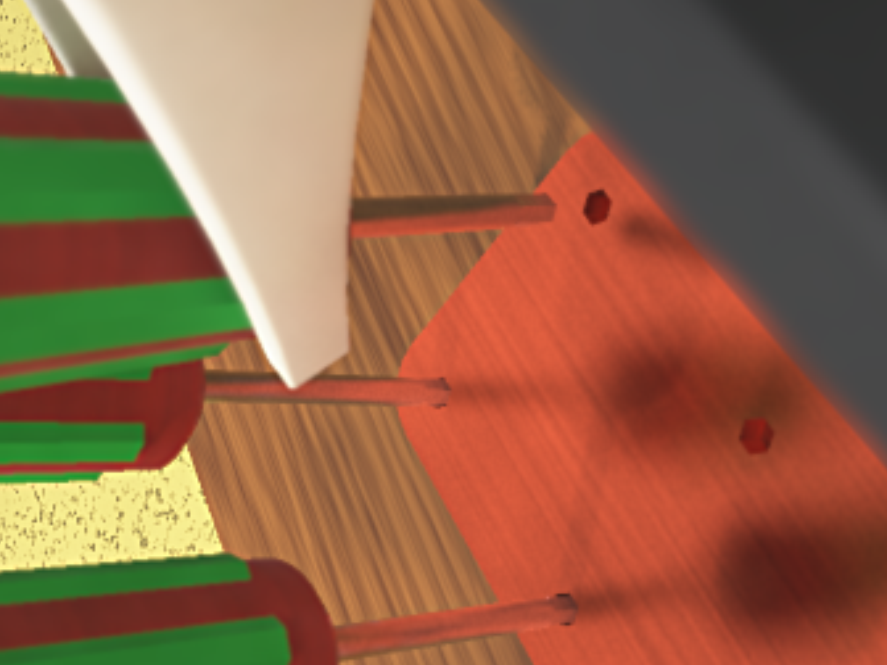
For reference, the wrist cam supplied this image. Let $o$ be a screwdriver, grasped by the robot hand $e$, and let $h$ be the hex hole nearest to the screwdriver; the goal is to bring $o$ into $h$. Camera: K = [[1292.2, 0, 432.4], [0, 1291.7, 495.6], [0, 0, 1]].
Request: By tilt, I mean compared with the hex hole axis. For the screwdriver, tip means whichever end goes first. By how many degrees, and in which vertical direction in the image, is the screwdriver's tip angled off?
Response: 6° up

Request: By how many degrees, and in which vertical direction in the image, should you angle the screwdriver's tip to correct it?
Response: 6° down

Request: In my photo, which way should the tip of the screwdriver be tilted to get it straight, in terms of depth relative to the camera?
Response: Toward the camera

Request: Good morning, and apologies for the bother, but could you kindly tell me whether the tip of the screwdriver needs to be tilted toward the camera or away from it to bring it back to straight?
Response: Toward

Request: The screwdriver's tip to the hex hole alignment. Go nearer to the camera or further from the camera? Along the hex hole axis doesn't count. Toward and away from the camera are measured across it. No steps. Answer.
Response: Nearer

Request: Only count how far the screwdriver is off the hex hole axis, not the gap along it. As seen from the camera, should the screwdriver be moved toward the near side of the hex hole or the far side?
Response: near
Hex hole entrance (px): (597,207)
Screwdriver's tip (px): (543,209)
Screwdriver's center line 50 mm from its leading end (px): (305,220)
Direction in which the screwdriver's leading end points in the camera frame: [0.55, -0.20, 0.81]
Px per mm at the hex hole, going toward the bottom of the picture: 7.5
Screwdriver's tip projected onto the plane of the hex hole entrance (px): (587,217)
